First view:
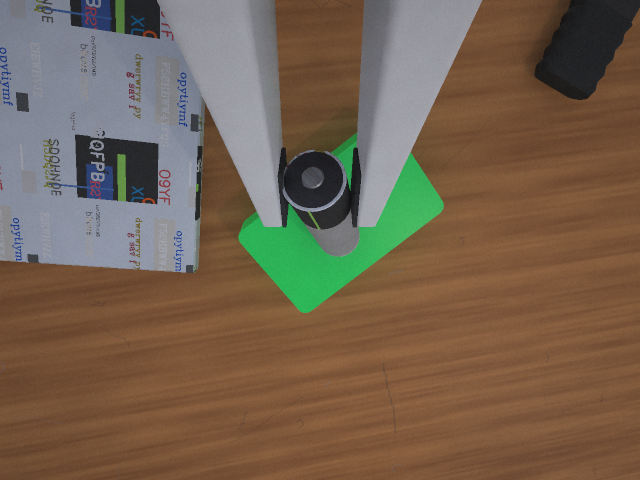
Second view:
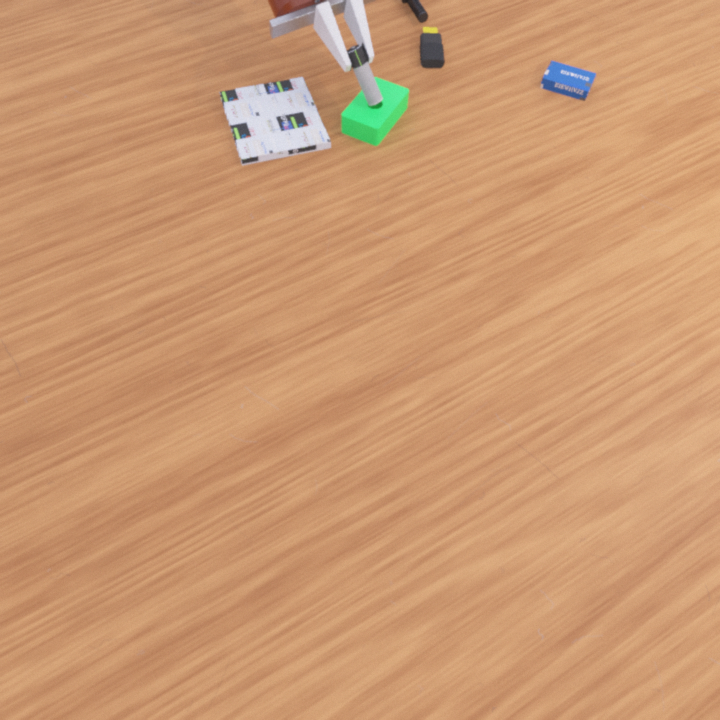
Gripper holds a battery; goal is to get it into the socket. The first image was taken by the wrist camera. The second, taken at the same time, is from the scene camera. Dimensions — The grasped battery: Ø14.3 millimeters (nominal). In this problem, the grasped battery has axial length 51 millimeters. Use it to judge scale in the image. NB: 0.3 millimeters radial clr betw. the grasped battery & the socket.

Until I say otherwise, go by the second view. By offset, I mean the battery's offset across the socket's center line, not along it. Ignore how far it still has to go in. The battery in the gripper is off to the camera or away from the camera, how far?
To the camera, 2.0 mm.
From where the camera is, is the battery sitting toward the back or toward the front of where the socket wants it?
front
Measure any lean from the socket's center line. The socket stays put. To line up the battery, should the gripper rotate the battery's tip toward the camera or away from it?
Rotate the tip 19.2° away from the camera.
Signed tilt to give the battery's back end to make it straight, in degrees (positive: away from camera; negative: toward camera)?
-19.2°
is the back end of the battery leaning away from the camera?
yes
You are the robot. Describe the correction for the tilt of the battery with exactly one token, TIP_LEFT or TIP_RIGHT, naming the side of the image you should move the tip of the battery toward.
TIP_LEFT
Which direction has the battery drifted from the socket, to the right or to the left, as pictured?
It has drifted to the right.
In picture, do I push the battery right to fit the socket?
No
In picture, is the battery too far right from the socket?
Yes
